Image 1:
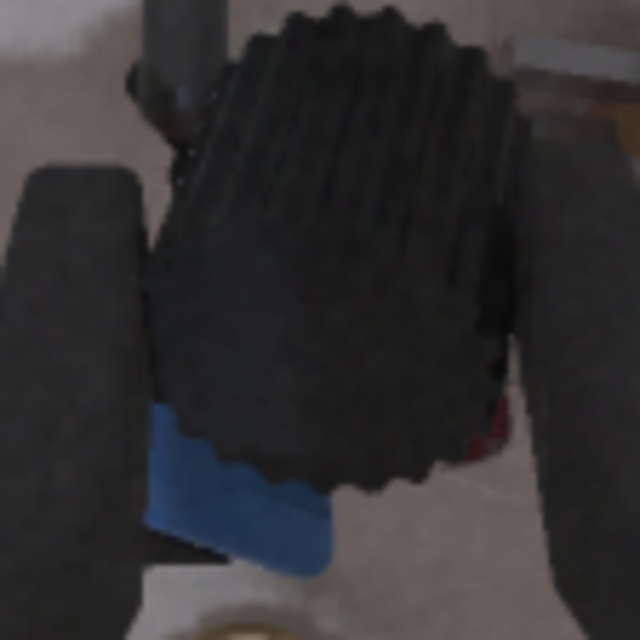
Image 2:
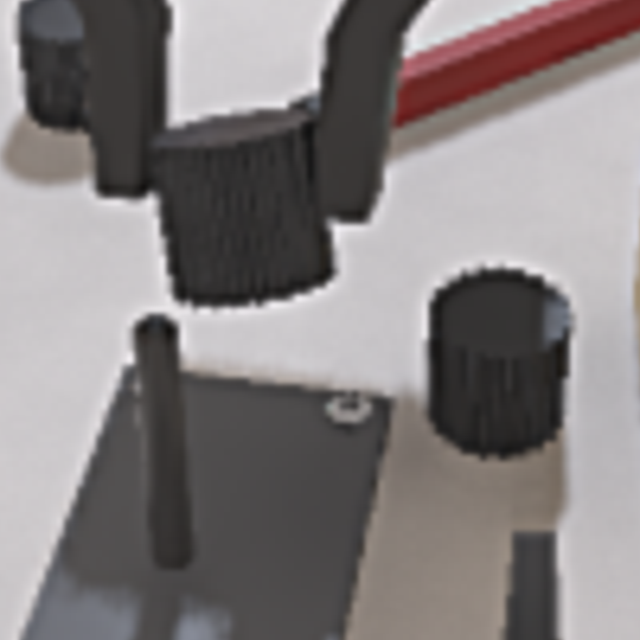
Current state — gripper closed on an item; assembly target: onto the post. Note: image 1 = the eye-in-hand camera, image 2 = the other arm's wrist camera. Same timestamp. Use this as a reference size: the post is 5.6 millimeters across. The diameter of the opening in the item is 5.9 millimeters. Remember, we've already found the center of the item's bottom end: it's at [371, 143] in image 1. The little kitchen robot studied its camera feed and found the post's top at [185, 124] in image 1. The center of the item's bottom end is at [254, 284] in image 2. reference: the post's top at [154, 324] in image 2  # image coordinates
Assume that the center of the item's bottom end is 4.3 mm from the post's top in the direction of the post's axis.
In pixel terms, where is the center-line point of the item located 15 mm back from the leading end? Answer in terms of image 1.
[325, 318]
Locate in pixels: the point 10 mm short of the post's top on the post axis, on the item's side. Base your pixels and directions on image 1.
[186, 272]
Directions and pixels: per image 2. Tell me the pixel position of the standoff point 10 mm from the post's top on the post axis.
[149, 256]
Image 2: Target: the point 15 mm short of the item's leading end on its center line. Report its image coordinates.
[234, 157]
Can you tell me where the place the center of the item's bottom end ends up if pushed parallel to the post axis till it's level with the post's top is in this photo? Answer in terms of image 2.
[256, 312]
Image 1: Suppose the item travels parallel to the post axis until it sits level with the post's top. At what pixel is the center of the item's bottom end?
[367, 80]
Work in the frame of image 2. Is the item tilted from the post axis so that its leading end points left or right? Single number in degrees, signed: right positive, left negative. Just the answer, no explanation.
6
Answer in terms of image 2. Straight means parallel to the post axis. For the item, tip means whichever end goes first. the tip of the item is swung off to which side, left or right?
right
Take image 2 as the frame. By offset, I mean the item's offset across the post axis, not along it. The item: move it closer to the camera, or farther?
Closer
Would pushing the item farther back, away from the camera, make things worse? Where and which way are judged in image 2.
Yes
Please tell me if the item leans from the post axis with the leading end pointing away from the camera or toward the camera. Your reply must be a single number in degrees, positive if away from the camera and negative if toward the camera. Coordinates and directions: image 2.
-25
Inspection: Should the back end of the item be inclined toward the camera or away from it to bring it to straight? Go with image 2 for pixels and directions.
The back end should be inclined 25° toward the camera.
